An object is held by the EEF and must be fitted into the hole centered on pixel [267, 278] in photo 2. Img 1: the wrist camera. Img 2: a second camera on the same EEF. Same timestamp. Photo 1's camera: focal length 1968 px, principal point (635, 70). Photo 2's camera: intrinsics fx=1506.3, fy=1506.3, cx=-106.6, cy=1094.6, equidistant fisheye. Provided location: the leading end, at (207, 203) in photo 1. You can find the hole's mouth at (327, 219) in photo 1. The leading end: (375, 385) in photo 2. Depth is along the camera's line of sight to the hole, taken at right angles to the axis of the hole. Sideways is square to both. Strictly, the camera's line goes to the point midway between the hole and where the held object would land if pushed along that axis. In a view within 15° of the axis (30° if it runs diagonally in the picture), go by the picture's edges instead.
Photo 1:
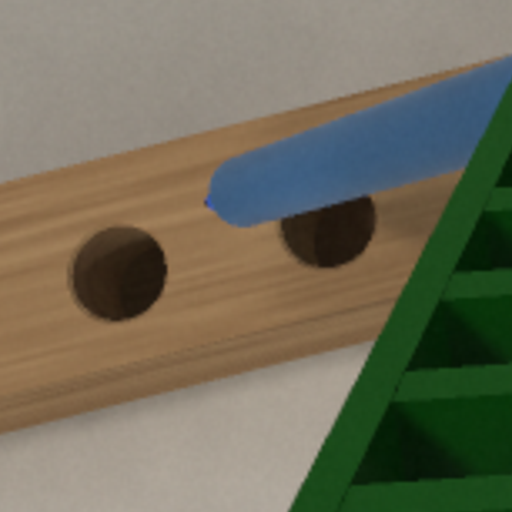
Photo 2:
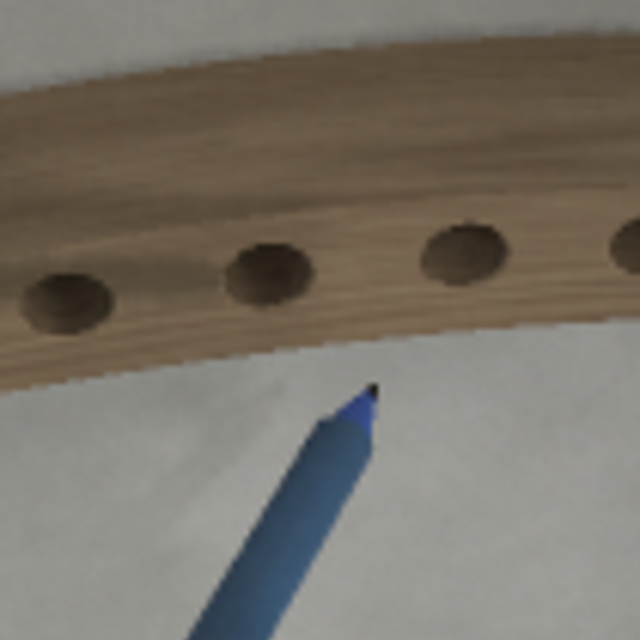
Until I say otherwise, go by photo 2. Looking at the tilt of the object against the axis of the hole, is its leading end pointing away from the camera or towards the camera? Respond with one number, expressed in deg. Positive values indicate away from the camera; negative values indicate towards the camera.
18
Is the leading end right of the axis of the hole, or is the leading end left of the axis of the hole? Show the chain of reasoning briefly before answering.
Leading end at (375, 385), hole at (267, 278)
Gap along the axis ≈ 21.6 mm
Pushed straight in, it lands at (338, 276)
Its miss has a component of 67.8 px right
Scale that way ≈ 6.98 px/mm
Offset = 67.8 / 6.98 = 9.7 mm
Final answer: Right
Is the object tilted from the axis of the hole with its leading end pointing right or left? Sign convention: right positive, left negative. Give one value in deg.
29
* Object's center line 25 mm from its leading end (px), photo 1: (279, 180)
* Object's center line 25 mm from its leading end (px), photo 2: (310, 497)
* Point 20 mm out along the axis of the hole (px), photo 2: (298, 378)
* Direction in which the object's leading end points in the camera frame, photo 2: [0.50, -0.82, 0.28]
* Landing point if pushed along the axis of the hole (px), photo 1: (251, 228)
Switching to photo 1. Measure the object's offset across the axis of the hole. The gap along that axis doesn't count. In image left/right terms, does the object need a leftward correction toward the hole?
No
